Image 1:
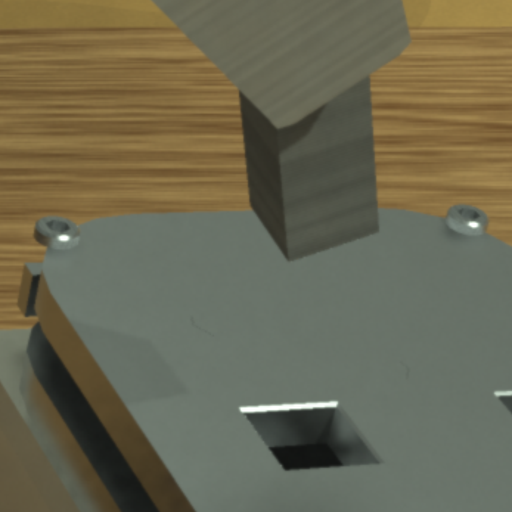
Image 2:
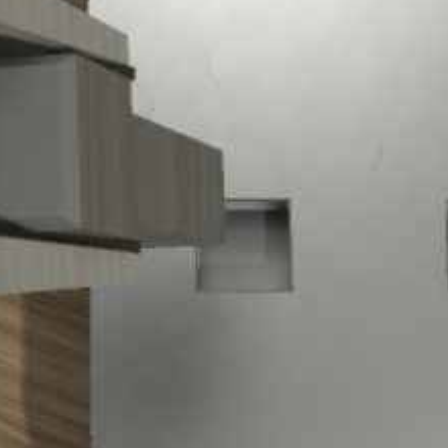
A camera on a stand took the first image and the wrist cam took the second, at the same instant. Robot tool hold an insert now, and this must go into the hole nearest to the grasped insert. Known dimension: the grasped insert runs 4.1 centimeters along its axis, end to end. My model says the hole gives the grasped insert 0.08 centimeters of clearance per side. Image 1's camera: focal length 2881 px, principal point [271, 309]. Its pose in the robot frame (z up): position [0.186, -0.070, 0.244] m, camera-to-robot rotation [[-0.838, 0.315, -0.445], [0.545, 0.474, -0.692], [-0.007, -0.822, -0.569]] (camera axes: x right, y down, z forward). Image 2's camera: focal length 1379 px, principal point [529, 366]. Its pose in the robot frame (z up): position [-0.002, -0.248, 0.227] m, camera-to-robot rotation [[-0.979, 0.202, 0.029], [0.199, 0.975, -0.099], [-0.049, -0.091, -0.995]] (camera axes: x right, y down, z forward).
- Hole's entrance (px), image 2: [243, 245]
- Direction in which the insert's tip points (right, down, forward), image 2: [0.15, 0.00, 0.99]
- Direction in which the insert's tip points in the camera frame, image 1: [0.07, 0.74, 0.66]
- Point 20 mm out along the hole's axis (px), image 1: [348, 287]
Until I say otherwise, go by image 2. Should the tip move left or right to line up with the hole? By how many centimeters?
Right, 0.6 cm
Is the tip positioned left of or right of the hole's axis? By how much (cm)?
Left, 0.6 cm
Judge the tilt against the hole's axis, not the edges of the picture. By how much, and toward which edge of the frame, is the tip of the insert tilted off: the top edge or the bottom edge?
6° toward the top edge
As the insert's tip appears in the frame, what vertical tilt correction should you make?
Tip tilted down
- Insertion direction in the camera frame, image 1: [-0.20, 0.85, 0.48]
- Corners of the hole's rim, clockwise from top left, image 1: [243, 409], [336, 403], [381, 461], [285, 468]
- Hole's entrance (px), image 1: [311, 435]
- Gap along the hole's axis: 2.9 cm
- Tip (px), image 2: [180, 200]
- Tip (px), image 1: [314, 220]
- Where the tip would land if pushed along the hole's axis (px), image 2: [195, 246]
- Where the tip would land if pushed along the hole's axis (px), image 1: [262, 439]
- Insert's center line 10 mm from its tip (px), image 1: [308, 149]
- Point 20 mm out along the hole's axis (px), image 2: [239, 215]
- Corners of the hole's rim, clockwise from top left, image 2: [197, 201], [288, 201], [290, 289], [198, 290]
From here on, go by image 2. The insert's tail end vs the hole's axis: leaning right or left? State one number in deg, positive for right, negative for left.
-19
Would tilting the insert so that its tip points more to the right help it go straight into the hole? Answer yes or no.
no
